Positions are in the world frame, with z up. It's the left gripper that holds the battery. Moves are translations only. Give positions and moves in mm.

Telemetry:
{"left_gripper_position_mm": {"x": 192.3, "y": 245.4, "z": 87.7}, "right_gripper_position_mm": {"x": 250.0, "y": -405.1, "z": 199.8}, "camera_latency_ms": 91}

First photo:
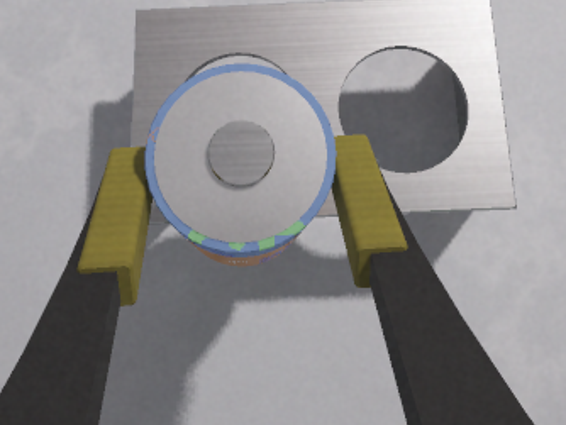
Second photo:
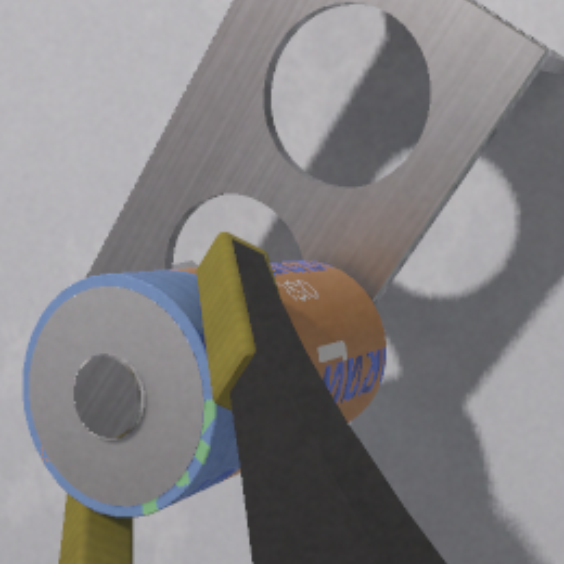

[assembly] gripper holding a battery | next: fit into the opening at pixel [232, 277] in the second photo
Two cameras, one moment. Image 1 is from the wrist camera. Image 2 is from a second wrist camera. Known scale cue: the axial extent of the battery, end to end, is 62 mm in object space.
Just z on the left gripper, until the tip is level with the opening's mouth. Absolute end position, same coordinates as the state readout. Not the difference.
{"x": 192.3, "y": 245.4, "z": 84.1}
